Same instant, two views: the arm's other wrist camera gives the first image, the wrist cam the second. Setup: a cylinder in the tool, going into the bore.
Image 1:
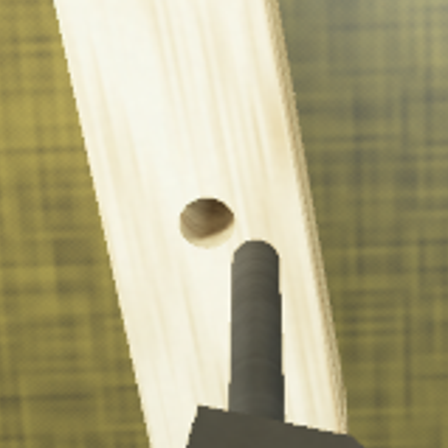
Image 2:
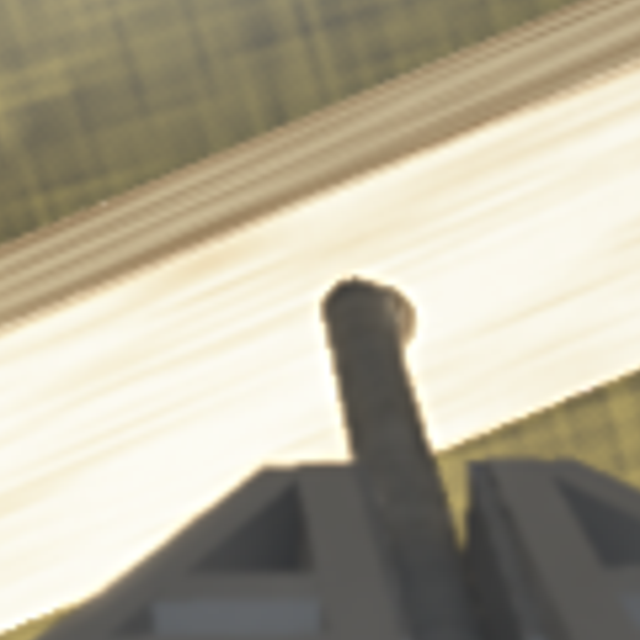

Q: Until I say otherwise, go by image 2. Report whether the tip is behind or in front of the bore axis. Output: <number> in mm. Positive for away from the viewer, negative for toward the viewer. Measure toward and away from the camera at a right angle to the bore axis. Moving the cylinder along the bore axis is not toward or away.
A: -4.7
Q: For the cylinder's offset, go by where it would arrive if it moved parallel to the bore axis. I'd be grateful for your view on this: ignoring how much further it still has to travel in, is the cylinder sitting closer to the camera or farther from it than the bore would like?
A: closer
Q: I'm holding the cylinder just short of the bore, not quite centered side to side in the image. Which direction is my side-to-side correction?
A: Rightward.
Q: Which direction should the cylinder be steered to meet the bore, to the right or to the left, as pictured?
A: It should be steered to the right.
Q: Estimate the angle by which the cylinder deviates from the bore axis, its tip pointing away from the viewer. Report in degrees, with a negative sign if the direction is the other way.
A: 0
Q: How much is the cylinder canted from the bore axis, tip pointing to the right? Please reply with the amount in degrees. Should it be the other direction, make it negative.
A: 1
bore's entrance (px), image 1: [207, 223]
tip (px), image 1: [255, 261]
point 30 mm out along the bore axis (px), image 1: [199, 390]
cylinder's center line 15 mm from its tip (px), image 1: [256, 344]
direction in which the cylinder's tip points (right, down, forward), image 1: [0.00, -0.31, 0.95]
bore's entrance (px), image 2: [376, 323]
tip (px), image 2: [355, 310]
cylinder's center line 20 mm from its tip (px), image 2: [383, 426]
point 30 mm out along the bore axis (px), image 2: [430, 494]
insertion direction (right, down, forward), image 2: [-0.03, -0.20, 0.98]
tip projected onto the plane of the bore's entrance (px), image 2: [341, 262]
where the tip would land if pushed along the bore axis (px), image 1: [255, 211]
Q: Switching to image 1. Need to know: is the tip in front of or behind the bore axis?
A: in front
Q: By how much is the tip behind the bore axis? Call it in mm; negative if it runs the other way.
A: -1.3
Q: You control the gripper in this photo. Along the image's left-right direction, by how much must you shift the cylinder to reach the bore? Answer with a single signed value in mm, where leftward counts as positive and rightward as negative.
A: +4.6 mm
